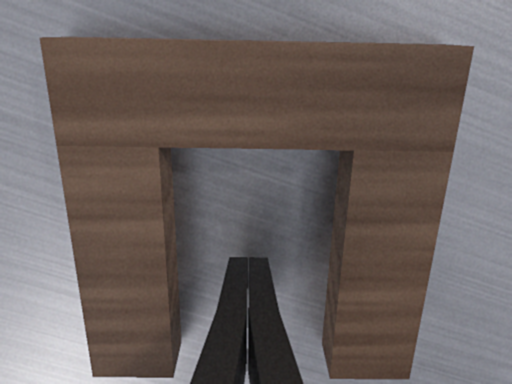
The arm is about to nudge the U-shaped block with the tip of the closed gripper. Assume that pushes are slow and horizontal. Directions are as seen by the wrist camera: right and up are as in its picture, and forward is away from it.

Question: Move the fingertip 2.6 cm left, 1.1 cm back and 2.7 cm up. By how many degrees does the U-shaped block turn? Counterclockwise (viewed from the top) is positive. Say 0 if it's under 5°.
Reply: -11

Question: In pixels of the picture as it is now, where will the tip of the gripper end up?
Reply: (139, 184)
